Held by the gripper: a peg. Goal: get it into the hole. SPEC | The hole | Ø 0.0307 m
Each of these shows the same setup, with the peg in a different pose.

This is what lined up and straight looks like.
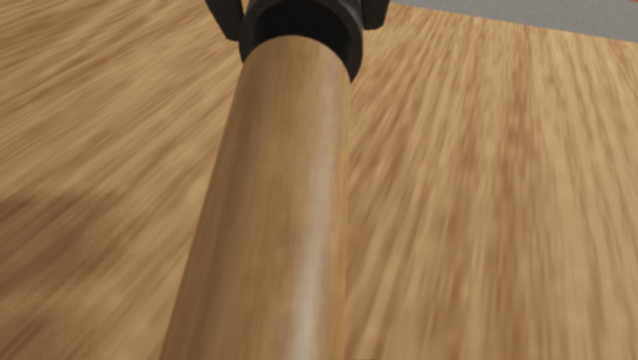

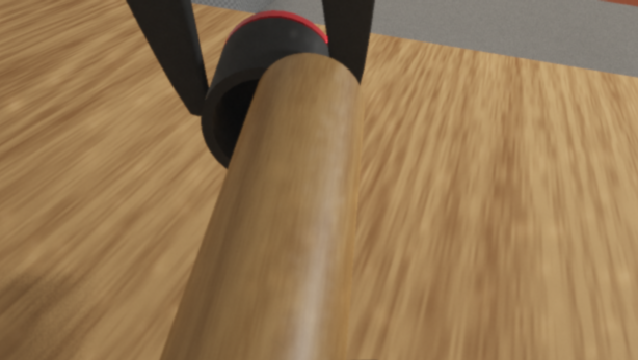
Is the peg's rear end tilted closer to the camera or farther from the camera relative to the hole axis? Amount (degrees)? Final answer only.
Closer, 2 degrees
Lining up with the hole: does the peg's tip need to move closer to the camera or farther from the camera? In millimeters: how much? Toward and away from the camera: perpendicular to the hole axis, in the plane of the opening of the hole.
Farther, 10.2 mm
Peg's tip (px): (310, 105)
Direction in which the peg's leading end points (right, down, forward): [-0.02, -0.57, 0.82]
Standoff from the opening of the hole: 1.0 mm
